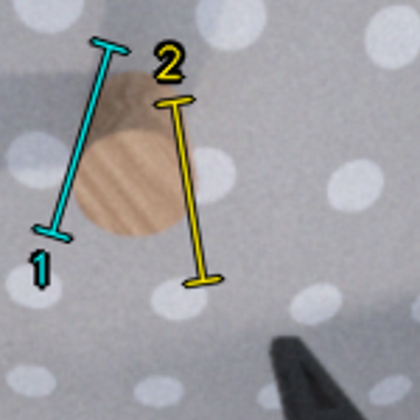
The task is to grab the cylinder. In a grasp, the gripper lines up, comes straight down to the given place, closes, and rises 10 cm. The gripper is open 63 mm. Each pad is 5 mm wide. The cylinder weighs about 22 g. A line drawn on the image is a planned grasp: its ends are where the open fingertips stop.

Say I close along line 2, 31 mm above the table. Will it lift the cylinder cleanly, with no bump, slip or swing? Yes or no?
No
